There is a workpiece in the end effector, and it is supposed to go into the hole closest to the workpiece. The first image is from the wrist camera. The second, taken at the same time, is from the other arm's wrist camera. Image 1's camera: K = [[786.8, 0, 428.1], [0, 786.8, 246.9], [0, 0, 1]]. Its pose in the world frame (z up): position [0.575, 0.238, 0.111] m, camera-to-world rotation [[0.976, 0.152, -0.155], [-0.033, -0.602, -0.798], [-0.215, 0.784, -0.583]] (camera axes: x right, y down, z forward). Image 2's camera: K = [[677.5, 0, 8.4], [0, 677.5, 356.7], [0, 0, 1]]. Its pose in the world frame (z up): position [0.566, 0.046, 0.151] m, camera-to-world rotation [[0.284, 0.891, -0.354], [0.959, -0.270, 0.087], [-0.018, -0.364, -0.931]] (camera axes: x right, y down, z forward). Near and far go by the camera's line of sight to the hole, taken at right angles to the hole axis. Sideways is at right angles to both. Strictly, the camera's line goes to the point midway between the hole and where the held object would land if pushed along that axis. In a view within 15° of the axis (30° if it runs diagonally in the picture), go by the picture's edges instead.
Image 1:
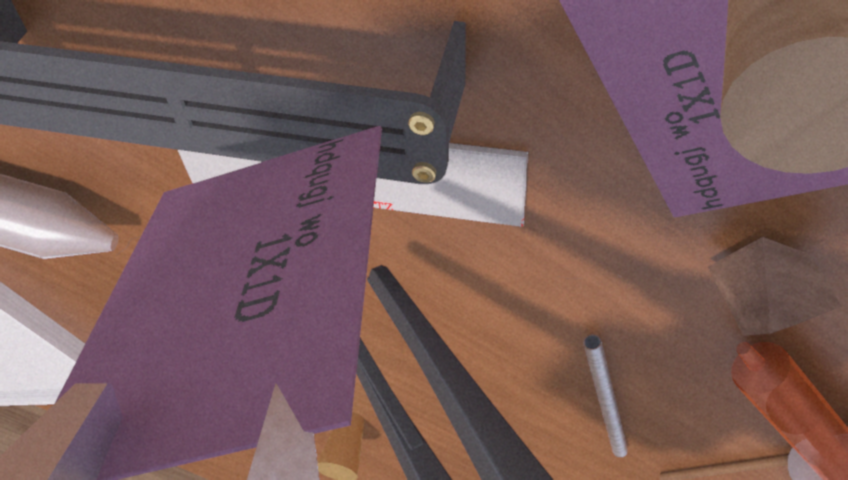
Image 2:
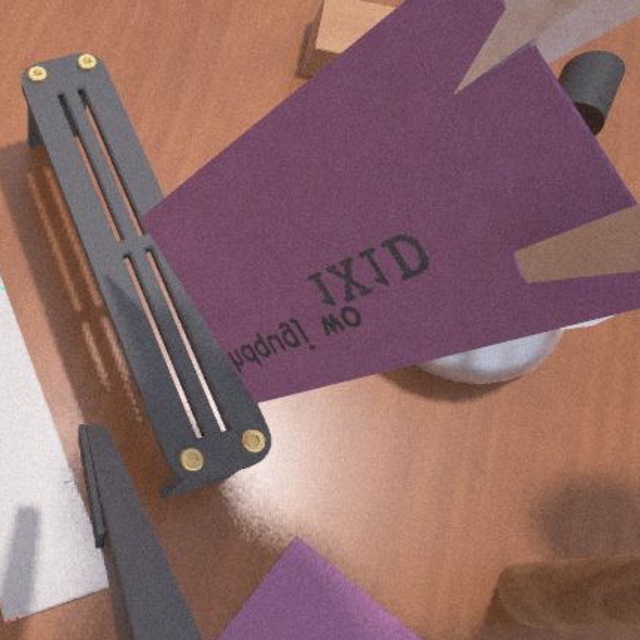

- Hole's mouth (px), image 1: (290, 119)
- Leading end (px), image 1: (270, 161)
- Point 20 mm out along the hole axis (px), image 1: (262, 180)
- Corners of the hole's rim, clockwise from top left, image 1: (183, 101), (401, 130), (401, 136), (186, 108)
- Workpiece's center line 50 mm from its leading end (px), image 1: (223, 301)
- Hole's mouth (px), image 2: (185, 333)
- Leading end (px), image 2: (198, 310)
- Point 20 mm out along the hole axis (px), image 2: (203, 300)
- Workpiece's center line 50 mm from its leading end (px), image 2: (361, 229)
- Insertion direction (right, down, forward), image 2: [0.02, 0.36, 0.93]
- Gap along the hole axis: 14.1 mm
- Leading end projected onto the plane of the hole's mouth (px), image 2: (185, 332)
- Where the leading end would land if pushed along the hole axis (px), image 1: (289, 118)
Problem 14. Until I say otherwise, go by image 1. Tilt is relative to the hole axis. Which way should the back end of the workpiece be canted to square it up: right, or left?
It should be canted left.
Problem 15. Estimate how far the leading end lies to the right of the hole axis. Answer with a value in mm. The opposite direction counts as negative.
-0.3
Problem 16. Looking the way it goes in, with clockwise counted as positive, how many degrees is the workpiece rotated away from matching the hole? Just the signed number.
-19
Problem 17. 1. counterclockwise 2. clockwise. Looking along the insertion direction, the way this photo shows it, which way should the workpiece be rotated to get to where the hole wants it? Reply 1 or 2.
2
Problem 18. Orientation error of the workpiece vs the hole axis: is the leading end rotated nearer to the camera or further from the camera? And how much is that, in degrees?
Further, 21°
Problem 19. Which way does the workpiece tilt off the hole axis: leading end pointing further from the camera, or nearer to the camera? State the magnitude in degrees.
Further, 21°
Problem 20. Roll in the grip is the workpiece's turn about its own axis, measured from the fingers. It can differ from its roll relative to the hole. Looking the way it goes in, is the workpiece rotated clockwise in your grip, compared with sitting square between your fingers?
No
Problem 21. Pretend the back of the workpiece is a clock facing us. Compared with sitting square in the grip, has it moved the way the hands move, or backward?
It has moved backward, 19°.
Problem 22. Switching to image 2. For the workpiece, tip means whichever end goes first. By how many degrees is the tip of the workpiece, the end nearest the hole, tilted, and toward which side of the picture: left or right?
21° to the left
